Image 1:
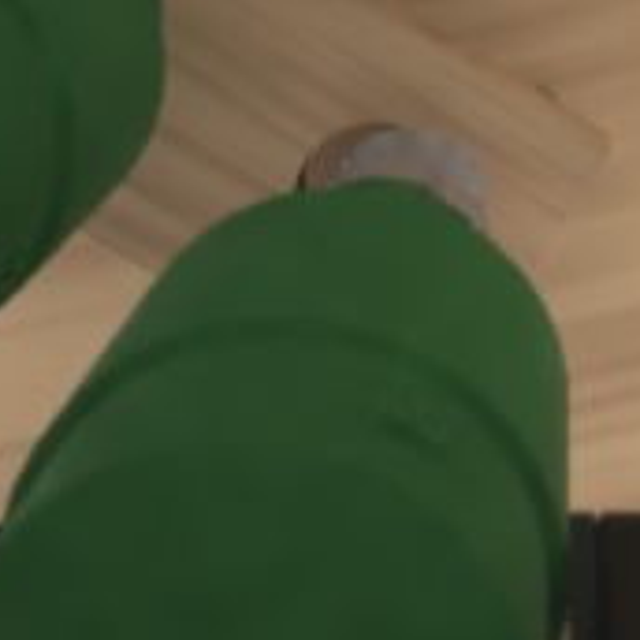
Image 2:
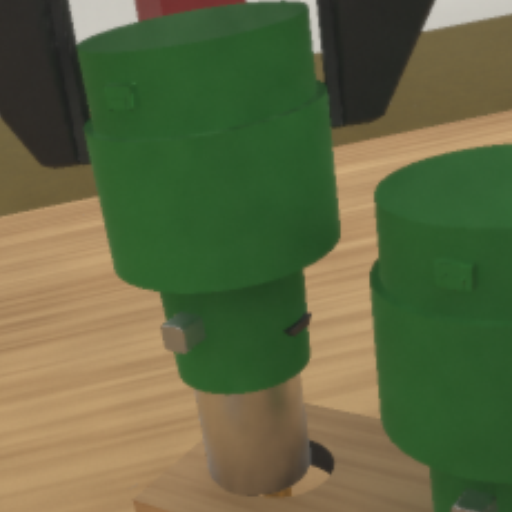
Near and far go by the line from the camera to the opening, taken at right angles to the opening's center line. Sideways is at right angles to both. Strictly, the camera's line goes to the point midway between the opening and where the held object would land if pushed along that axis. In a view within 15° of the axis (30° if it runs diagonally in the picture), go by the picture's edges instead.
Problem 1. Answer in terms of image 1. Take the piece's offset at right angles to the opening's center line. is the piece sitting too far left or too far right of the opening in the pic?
too far right
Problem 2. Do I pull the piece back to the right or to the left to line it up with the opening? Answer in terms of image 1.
left
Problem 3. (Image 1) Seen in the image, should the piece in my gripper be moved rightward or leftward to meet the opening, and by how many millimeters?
Leftward, 3.0 mm
